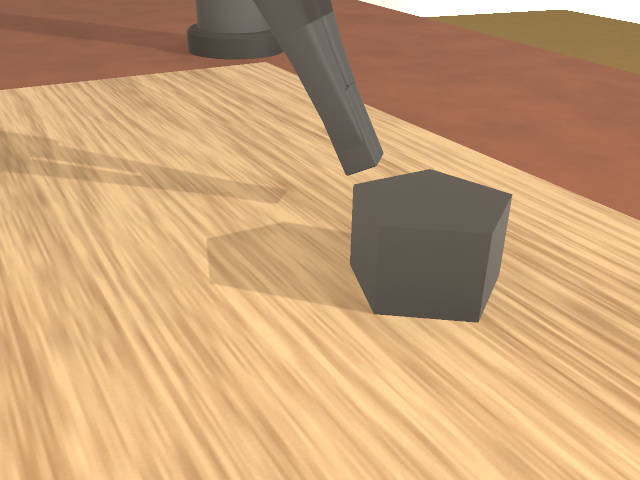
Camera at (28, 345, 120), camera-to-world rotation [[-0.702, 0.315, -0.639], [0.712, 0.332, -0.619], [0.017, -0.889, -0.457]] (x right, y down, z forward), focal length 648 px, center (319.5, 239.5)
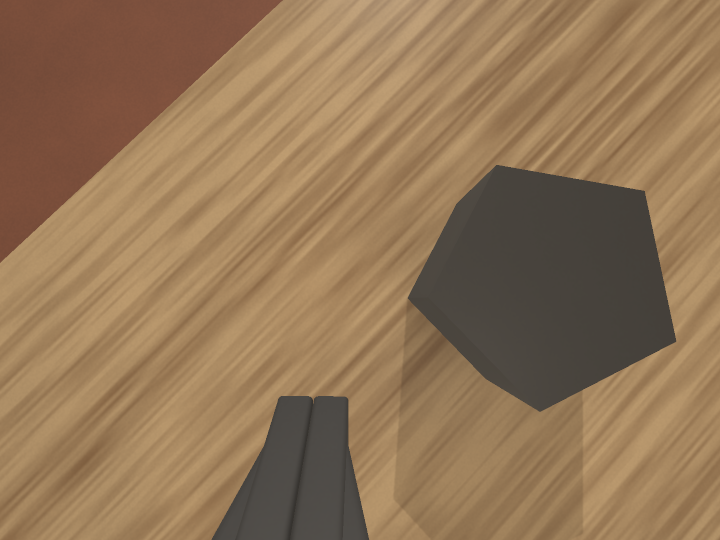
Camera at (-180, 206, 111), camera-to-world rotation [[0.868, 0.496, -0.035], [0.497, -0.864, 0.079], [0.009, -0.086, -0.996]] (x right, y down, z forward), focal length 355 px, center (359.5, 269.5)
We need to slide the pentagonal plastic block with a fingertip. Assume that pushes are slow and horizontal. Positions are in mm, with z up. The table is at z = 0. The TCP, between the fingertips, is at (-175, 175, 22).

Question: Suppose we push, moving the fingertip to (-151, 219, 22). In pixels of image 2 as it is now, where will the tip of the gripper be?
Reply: (484, 313)

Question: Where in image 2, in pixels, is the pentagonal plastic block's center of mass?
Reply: (523, 282)

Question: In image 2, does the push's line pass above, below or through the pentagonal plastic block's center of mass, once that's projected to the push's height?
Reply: Through it

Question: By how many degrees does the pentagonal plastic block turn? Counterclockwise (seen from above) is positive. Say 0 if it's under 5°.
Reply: 0

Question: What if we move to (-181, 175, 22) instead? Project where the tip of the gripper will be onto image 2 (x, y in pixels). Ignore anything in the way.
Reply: (292, 406)
